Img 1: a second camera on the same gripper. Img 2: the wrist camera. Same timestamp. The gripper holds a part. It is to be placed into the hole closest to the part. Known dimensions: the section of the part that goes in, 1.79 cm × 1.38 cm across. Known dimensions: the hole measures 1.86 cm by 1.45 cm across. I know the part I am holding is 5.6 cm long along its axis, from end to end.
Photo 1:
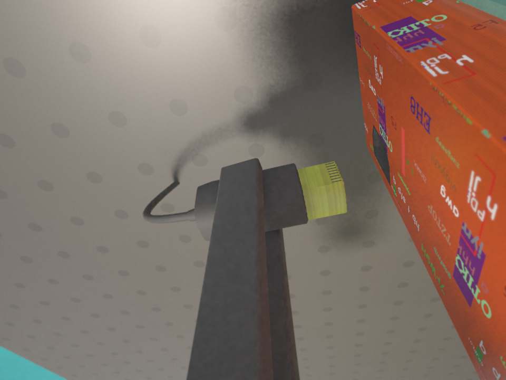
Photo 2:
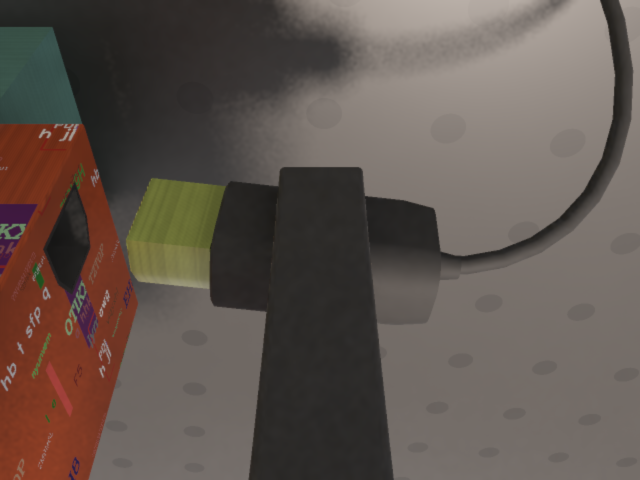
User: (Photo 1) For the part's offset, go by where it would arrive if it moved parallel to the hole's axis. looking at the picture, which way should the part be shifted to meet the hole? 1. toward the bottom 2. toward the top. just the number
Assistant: 2
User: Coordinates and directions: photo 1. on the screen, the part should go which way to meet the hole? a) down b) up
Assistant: b
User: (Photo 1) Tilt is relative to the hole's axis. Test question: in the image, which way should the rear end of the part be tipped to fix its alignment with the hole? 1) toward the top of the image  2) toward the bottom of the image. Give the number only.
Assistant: 2
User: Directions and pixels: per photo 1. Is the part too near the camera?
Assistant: No
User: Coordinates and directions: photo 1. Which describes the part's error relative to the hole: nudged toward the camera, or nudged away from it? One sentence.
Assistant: It's nudged away from the camera.
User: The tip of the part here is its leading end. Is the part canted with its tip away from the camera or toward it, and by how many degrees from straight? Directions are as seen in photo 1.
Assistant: Tip away from the camera, 6.0°
